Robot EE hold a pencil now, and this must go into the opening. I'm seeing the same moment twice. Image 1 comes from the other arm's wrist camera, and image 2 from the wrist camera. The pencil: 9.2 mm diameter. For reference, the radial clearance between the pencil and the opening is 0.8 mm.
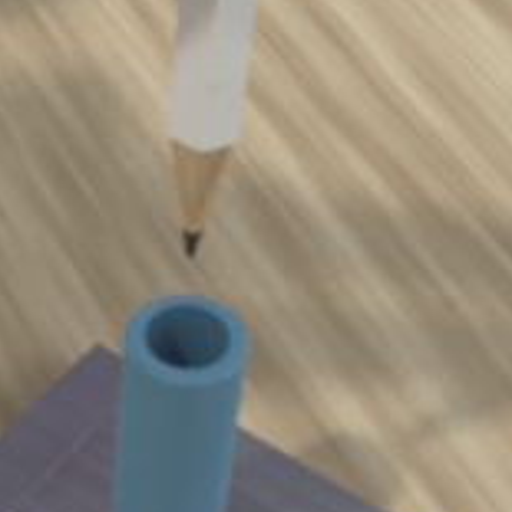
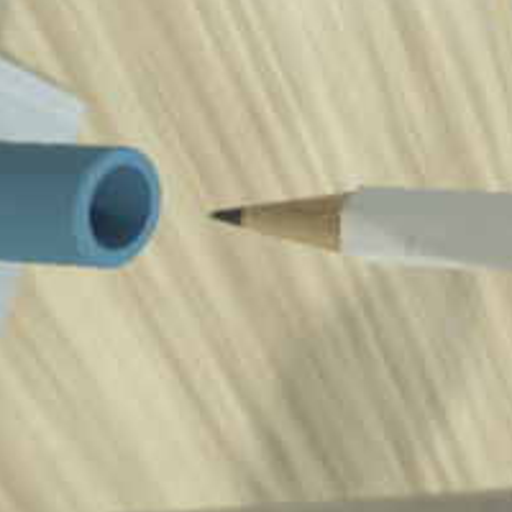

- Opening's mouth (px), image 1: (187, 336)
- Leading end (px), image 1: (190, 255)
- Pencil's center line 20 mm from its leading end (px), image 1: (203, 128)
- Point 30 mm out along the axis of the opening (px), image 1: (207, 156)
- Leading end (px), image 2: (212, 215)
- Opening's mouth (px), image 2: (121, 207)
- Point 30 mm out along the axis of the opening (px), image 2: (328, 218)
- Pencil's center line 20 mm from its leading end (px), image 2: (355, 223)
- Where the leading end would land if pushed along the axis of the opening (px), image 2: (116, 209)
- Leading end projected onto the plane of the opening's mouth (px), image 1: (181, 336)

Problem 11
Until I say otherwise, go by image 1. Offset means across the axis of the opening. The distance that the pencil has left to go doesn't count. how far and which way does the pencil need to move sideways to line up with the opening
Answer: 0.8 mm right

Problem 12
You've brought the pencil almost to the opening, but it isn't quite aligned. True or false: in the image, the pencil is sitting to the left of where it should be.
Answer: True

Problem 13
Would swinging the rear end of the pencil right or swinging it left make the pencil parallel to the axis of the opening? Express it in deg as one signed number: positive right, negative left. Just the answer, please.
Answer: 0

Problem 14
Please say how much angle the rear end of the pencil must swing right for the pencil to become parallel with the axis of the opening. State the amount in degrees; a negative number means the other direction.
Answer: 0
